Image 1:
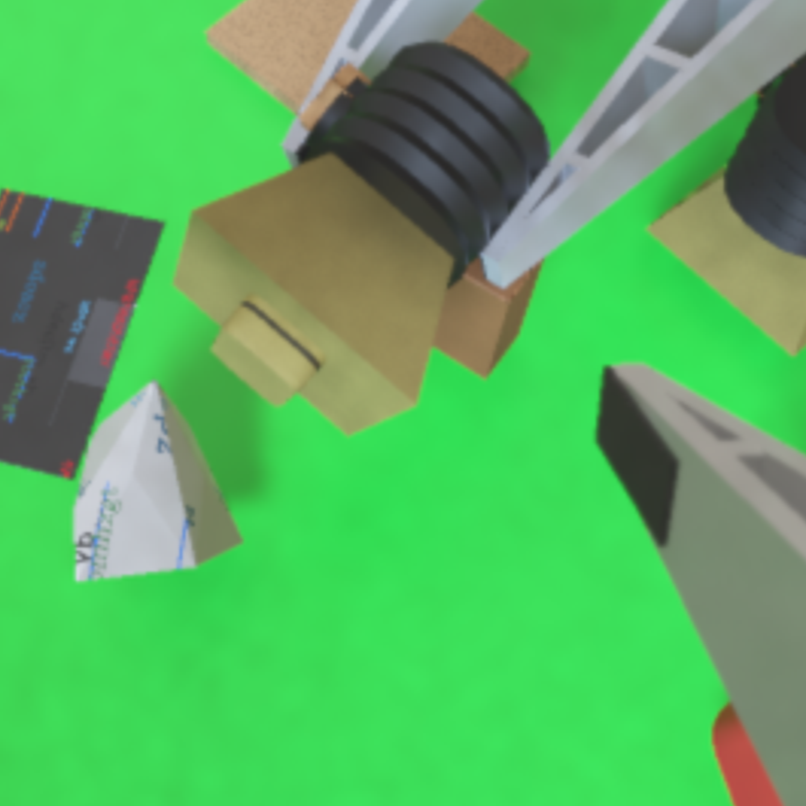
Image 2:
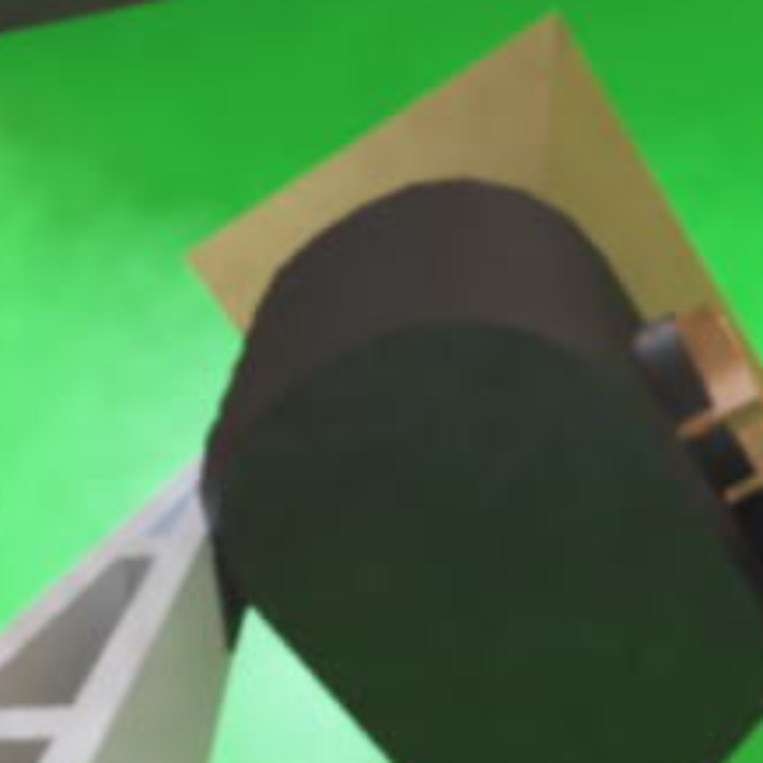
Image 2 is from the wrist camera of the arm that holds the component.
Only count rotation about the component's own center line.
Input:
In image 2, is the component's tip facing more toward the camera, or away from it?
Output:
away
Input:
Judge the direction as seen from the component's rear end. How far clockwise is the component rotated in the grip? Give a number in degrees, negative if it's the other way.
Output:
-30
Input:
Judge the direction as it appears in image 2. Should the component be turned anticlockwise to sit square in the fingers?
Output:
no
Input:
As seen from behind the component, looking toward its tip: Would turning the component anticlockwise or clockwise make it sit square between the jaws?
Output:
clockwise
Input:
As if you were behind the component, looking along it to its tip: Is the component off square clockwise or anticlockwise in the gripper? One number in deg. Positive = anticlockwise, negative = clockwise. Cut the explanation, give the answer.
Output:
30
